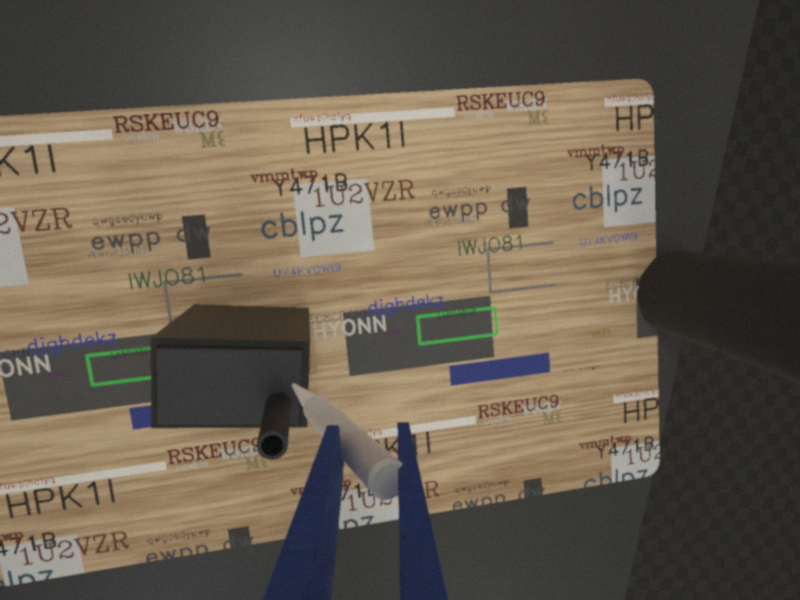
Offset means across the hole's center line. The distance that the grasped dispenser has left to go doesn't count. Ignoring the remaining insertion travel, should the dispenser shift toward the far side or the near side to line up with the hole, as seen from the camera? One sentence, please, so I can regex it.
It should shift toward the far side.

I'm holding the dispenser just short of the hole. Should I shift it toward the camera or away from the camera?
I should shift it away from the camera.

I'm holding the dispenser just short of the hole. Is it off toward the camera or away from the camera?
It's off toward the camera.

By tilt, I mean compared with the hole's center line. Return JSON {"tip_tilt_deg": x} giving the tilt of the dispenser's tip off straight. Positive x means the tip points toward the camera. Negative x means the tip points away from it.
{"tip_tilt_deg": -7}

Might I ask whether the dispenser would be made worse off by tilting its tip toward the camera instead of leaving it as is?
No

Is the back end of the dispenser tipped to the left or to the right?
right

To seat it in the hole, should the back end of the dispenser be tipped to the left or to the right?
left

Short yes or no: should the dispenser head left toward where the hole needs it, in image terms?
Yes

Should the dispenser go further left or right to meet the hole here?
left

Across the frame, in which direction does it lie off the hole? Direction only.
right
